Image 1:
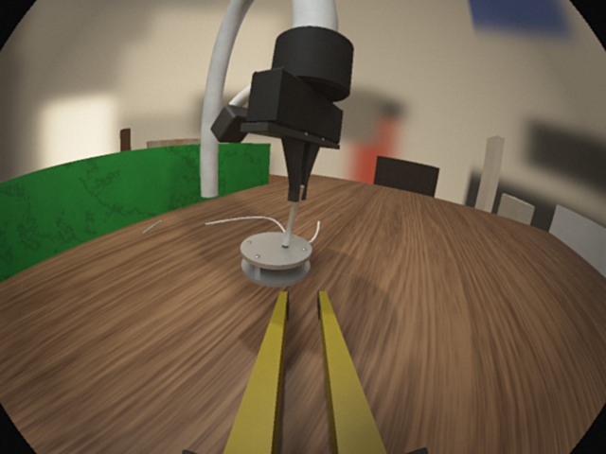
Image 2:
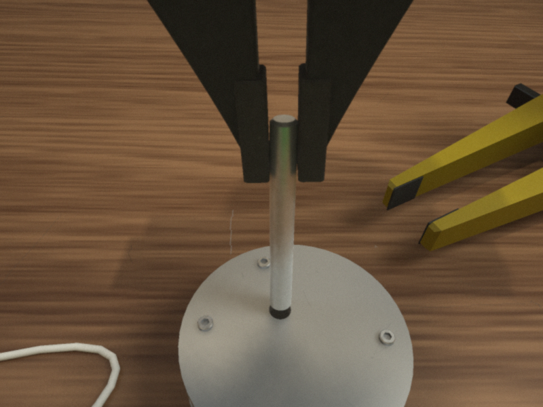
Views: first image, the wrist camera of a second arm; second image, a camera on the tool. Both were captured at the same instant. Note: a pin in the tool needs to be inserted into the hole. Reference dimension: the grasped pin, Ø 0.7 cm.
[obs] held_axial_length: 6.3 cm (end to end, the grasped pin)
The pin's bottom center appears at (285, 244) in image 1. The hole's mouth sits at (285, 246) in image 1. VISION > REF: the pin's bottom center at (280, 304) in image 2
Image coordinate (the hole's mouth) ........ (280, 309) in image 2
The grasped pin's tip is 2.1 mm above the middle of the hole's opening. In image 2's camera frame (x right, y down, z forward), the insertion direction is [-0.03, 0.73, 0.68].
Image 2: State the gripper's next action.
Tilt the pin's top 2.6° to the right and 9.8° nearer to the camera, pivoting on its bottom. Shift the pin 0.7 mm nearer to the camera. Then slide it straight in.
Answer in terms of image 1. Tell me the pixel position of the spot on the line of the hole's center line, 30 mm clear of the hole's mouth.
(286, 218)
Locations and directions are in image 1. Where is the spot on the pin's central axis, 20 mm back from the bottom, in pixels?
(290, 227)
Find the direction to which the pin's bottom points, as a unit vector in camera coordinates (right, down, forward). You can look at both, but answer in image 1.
[-0.24, 0.88, 0.41]
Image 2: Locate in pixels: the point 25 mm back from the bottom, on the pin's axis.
(281, 244)
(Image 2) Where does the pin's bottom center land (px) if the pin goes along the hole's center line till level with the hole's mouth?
(280, 307)
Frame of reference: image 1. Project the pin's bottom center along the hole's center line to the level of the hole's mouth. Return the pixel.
(285, 246)
